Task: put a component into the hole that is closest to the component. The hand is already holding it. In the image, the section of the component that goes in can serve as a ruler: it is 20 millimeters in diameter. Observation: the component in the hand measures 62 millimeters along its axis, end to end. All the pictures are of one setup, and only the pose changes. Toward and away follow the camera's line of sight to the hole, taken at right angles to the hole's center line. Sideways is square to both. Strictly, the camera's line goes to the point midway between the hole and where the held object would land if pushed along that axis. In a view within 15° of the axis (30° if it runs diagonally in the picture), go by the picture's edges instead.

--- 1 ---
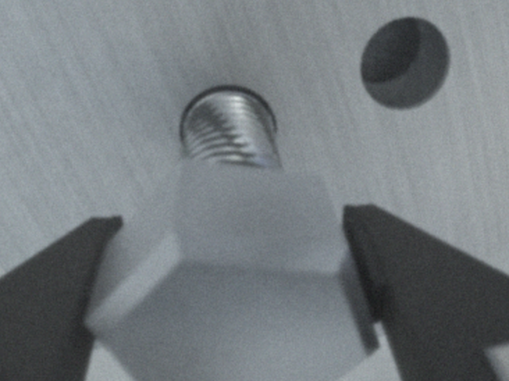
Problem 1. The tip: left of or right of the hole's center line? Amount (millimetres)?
0.0 mm

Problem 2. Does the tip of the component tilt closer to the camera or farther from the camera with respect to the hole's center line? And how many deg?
0°
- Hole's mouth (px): (228, 131)
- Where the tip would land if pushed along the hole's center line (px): (228, 131)
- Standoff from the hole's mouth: 0.2 mm

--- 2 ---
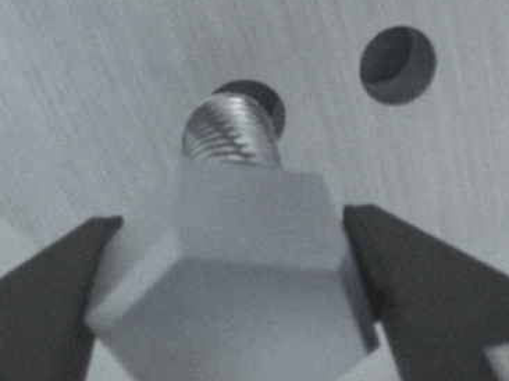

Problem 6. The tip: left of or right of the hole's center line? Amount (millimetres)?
Left, 4.0 mm

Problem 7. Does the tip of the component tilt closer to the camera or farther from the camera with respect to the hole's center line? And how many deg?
0°
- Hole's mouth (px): (244, 119)
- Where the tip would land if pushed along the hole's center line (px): (227, 105)
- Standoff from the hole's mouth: 17.0 mm

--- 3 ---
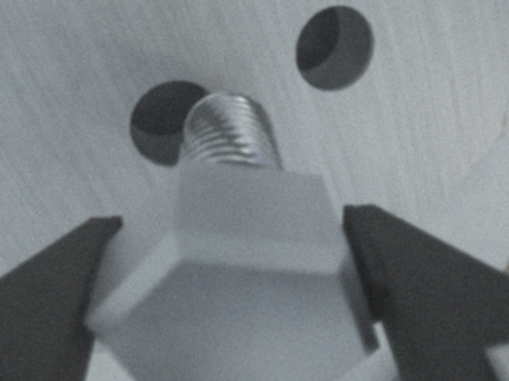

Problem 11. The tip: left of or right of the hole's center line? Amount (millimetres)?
Right, 9.4 mm
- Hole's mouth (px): (176, 125)
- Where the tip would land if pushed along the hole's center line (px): (220, 119)
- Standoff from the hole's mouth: 6.9 mm

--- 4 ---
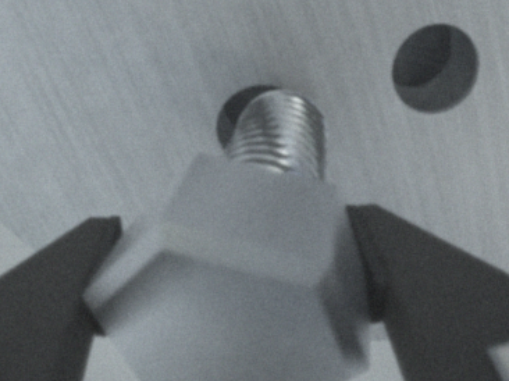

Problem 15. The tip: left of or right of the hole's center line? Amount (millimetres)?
Right, 4.6 mm
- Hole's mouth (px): (263, 129)
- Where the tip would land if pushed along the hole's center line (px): (283, 121)
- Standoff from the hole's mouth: 4.5 mm

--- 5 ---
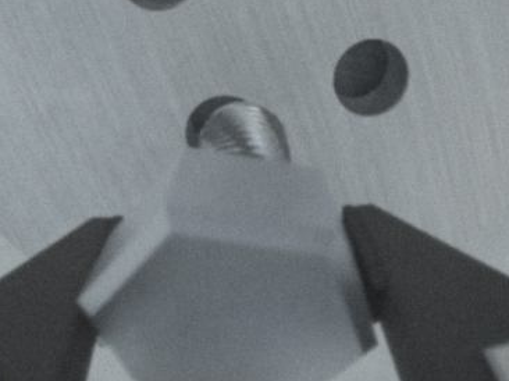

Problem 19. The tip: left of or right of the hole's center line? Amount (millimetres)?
Right, 4.4 mm
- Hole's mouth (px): (225, 134)
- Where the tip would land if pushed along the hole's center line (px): (240, 111)
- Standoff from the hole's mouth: 22.4 mm

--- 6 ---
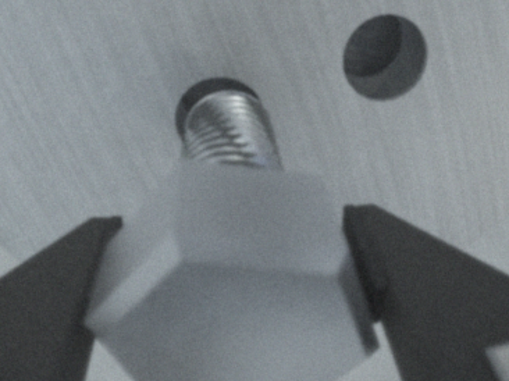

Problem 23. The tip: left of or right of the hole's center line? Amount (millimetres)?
Right, 1.9 mm

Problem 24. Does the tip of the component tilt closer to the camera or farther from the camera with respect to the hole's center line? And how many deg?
0°
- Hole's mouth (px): (220, 120)
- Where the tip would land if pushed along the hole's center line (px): (228, 114)
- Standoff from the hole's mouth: 9.2 mm

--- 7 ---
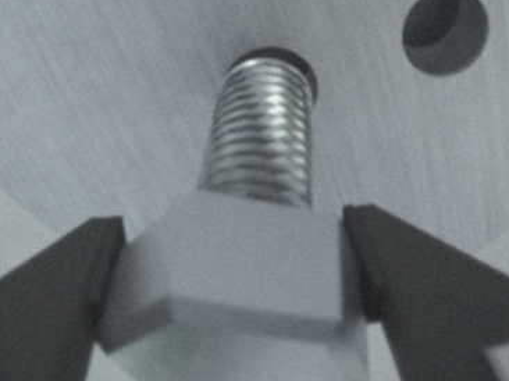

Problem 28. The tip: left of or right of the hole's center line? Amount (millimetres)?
Left, 1.1 mm

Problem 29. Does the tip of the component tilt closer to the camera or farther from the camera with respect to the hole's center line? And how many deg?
Closer, 8°
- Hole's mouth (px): (270, 91)
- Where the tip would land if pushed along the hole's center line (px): (264, 83)
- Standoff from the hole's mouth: 6.4 mm

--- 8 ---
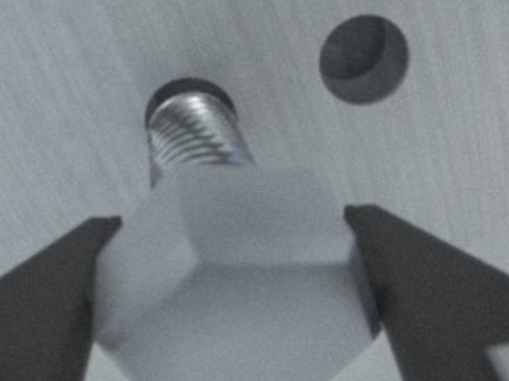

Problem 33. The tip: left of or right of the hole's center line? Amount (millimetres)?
Right, 0.6 mm

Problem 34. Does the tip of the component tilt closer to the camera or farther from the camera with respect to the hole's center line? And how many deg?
Farther, 2°
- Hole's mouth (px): (191, 122)
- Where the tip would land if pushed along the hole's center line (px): (193, 122)
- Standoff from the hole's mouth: 5.7 mm
